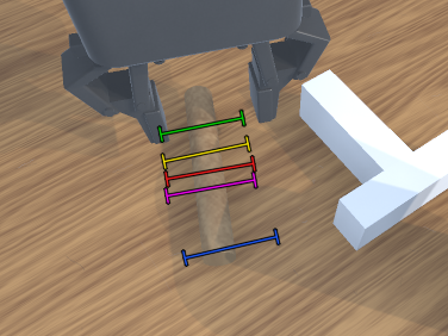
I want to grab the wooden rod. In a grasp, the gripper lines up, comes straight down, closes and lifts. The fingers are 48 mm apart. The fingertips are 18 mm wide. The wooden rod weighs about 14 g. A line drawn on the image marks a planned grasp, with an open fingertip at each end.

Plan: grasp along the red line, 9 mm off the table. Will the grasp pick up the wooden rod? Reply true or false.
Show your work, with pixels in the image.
Open fingertips: (166, 179) and (253, 163)
Way in: clear.
The fingers overlap it by 8 mm from their tips.
Width at the pads: 16 mm
Once gripped, the pads press on it about 5° from head-on.
Weight: about 14 g
Center of mass: (208, 170), 1 mm horizontally from the middle of where it's gripped
The pads can hold that.
Answer: true
